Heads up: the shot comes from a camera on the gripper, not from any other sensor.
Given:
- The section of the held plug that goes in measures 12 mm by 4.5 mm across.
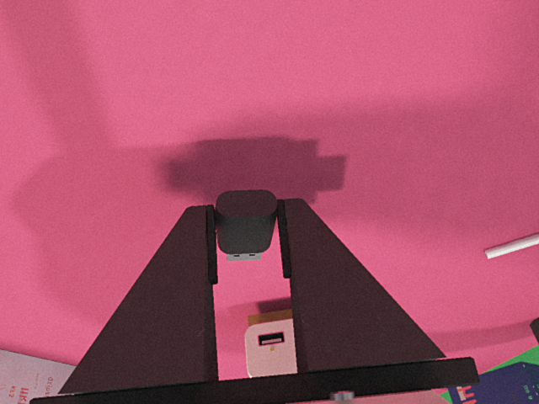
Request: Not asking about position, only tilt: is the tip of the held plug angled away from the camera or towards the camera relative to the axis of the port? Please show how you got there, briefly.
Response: Tip at (243, 254)
30 mm back along its center line: (245, 219)
If it were straight, that would be at (226, 204)
The difference has a component of 18.0 px towards the camera
At about 2.73 px/mm, that's 18.0 / 2.73 = 6.6 mm
Its back end leans asin(6.6 / 30) = 13° that way, so its tip points away from the camera
Final answer: away

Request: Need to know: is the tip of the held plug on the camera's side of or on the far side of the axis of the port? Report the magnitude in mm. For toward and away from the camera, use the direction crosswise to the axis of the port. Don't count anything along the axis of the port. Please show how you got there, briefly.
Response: Tip at (243, 254), port at (271, 338)
Gap along the axis ≈ 77.1 mm
Pushed straight in, it lands at (270, 330)
Its miss has a component of 8.0 px away from the camera
Scale that way ≈ 1.98 px/mm
Offset = 8.0 / 1.98 = 4.0 mm
Final answer: 4.0 mm to the far side

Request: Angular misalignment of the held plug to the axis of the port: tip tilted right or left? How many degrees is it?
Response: 7° left

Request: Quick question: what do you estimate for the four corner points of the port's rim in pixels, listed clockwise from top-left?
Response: (258, 335), (283, 331), (284, 341), (259, 345)

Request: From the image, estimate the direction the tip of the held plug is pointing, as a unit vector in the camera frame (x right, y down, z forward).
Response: [-0.08, 0.45, 0.89]

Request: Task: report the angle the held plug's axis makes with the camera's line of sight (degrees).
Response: 20

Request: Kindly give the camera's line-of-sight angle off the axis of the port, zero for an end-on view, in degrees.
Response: 20

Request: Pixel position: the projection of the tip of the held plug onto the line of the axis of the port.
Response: (244, 265)
